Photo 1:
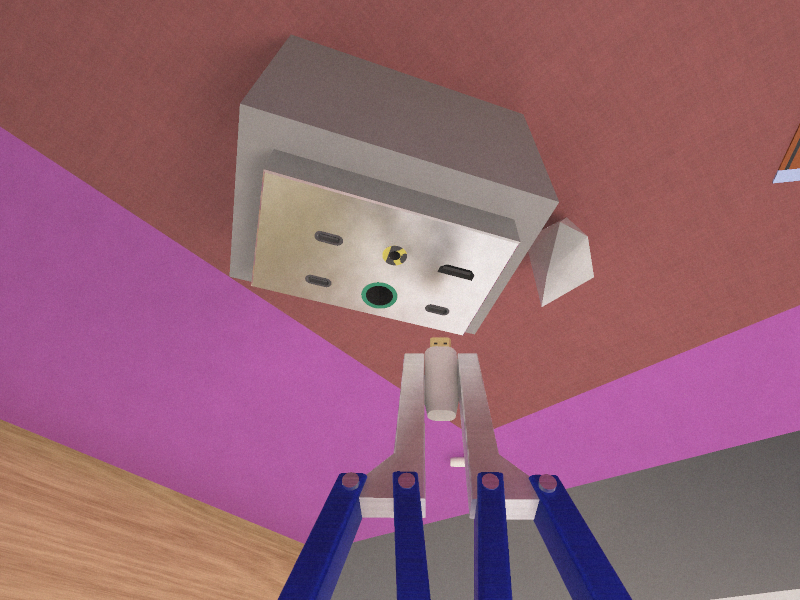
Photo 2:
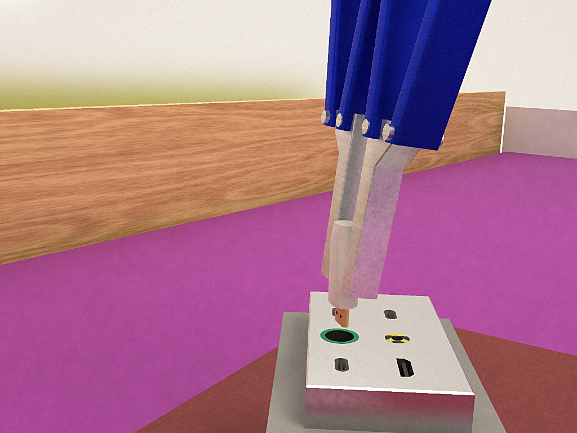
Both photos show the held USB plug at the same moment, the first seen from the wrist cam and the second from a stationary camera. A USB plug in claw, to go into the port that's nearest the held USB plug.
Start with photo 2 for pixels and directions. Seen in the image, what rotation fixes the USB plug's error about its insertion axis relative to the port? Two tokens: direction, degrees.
clockwise 19
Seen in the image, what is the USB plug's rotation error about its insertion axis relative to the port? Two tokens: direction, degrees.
anticlockwise 19
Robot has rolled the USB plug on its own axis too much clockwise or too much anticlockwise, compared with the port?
anticlockwise
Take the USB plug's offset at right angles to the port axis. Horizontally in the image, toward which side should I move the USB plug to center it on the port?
The right.
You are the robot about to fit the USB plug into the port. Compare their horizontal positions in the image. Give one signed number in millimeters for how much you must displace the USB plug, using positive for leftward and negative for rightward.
-0.6 mm
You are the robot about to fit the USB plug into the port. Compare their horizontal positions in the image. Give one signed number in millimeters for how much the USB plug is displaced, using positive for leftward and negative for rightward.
+0.6 mm
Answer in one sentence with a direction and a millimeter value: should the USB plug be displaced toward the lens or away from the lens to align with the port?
It should be displaced 1.1 mm away from the lens.
